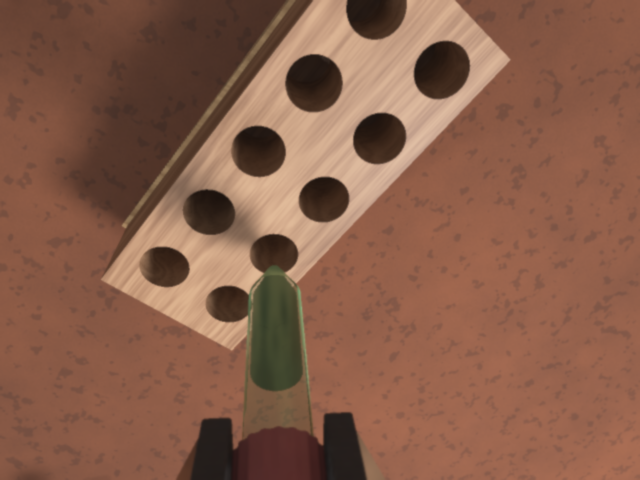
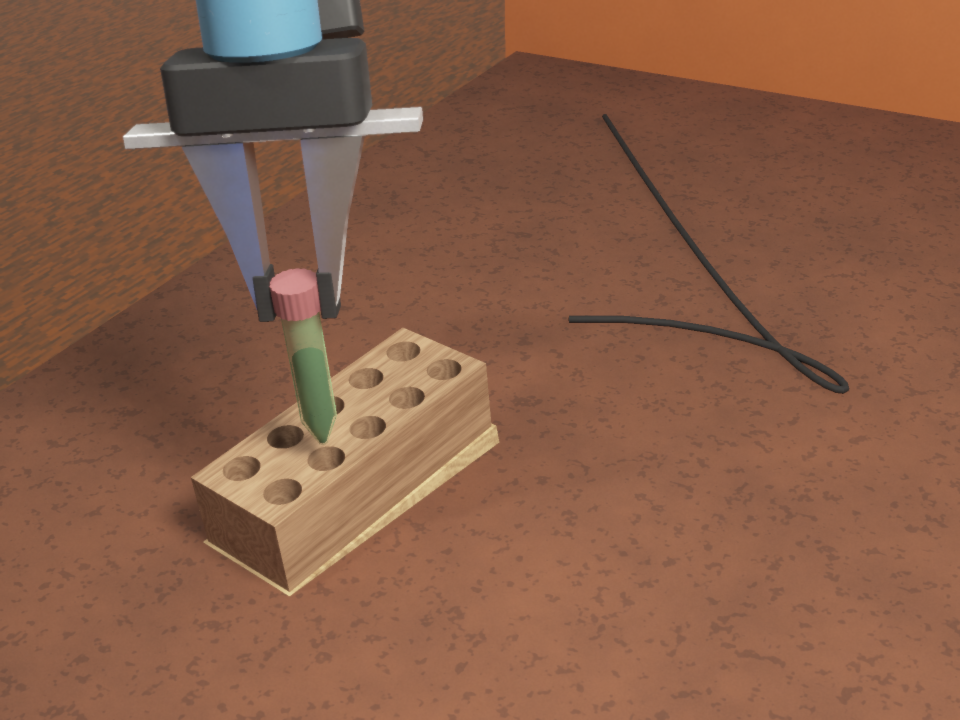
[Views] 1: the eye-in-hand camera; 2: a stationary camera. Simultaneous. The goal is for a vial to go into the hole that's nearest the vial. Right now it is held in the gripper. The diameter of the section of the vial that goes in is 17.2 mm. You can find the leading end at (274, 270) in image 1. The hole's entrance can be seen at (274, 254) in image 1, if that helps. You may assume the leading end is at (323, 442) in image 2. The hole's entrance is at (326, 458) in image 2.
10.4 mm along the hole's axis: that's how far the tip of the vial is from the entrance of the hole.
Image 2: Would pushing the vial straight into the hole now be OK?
Yes. It's lined up and straight, so push it straight in.
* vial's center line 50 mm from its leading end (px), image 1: (276, 370)
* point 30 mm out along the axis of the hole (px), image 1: (274, 303)
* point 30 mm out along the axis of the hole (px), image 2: (317, 409)
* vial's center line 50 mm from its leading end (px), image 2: (307, 357)
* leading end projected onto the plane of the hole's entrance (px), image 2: (326, 458)
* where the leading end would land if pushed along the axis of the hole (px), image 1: (274, 255)
